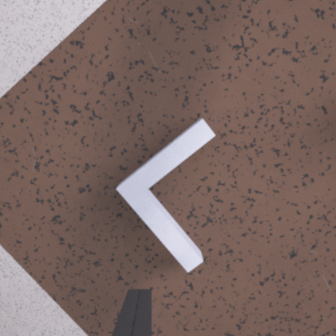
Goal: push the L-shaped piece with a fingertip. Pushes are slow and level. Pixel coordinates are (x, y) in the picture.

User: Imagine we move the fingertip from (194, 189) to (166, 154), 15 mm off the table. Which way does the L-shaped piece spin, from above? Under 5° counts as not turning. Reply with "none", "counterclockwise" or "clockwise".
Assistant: counterclockwise
